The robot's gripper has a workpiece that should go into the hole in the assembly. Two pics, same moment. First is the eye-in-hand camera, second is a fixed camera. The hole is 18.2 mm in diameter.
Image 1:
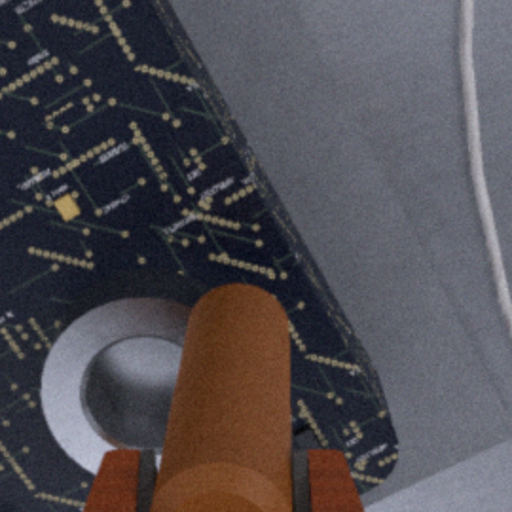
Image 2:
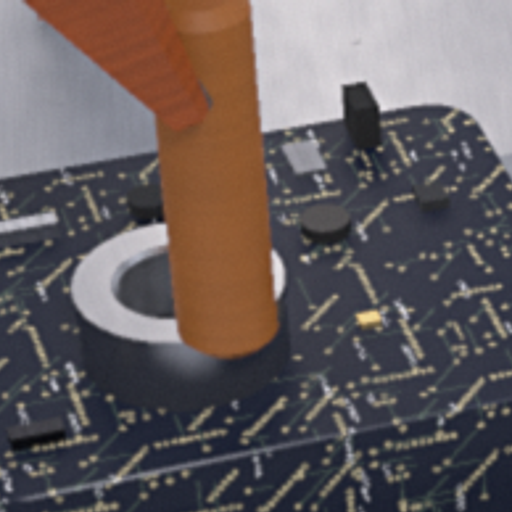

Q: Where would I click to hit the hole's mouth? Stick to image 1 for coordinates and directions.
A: (146, 396)
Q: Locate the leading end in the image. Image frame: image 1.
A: (238, 326)
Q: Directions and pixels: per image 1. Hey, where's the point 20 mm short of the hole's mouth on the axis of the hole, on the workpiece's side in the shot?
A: (137, 463)
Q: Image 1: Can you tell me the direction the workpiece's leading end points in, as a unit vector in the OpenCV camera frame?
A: [0.05, -0.43, 0.90]
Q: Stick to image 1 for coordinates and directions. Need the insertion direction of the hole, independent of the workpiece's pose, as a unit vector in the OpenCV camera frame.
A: [0.00, -0.43, 0.90]
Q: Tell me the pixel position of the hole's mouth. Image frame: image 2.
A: (178, 280)
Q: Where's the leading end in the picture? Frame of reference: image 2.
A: (228, 339)
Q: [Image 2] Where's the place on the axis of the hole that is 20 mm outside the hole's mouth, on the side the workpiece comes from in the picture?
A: (164, 164)
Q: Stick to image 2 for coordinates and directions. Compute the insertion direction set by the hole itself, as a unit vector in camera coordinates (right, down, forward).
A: [-0.03, 0.73, 0.69]
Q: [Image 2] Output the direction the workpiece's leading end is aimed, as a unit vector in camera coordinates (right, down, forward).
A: [-0.04, 0.76, 0.65]
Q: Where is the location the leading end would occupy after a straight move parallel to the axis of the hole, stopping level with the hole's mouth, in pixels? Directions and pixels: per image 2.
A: (228, 341)
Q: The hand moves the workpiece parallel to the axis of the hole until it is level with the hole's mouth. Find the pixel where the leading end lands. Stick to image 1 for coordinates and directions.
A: (238, 325)
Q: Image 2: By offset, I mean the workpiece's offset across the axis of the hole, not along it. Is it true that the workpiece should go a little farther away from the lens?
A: Yes
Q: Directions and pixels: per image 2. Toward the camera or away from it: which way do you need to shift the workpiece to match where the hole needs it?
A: Away
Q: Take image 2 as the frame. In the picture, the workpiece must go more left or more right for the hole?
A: More left
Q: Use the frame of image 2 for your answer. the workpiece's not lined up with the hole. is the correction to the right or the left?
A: to the left
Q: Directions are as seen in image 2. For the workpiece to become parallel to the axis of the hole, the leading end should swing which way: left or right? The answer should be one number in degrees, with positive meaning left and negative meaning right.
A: -1
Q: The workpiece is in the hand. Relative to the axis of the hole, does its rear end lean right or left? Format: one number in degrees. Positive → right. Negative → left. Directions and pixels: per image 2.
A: 1
